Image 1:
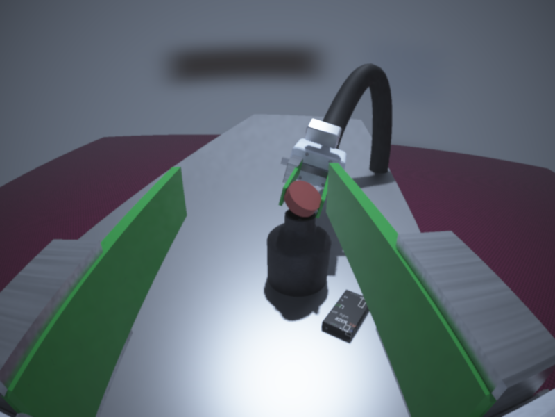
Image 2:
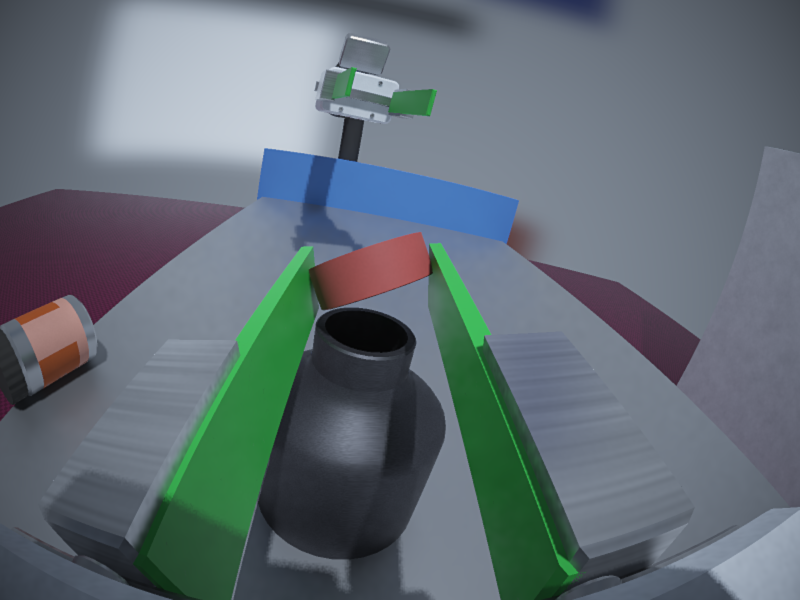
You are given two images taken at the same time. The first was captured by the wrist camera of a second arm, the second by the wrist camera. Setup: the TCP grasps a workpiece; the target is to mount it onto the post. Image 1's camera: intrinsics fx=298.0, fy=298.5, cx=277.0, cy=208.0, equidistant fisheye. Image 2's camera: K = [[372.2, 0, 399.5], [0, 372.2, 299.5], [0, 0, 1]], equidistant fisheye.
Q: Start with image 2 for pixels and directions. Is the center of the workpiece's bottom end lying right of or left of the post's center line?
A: right
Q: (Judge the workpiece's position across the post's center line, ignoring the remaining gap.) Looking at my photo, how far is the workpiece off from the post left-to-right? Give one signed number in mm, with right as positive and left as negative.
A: +0.9 mm
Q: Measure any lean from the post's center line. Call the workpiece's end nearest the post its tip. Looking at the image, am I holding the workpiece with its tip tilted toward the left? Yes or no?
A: No
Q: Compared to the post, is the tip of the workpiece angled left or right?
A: Right.
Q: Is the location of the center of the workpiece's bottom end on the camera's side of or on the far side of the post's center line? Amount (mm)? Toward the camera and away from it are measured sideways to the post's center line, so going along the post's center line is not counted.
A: far side, 0.6 mm
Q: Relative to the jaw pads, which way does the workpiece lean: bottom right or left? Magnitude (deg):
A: right, 17.2°
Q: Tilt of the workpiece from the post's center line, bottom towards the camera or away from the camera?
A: towards
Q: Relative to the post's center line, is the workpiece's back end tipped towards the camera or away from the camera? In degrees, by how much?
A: away, 17.7°
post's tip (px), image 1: (300, 213)
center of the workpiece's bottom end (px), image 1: (299, 202)
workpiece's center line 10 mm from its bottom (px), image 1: (304, 196)
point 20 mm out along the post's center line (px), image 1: (301, 197)
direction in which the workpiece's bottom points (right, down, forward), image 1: [-0.41, 0.55, 0.73]
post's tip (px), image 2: (366, 329)
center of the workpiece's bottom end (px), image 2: (377, 290)
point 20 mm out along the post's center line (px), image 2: (378, 274)
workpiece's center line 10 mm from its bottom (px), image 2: (367, 261)
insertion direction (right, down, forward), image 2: [-0.22, 0.90, 0.38]
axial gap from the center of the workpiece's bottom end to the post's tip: 14.4 mm
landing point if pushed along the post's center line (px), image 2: (369, 329)
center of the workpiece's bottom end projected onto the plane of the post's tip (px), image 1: (299, 213)
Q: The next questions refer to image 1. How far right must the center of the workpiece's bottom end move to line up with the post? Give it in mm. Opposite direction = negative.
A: 1.0
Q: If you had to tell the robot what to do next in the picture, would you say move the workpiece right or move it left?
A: I'd say move it right.
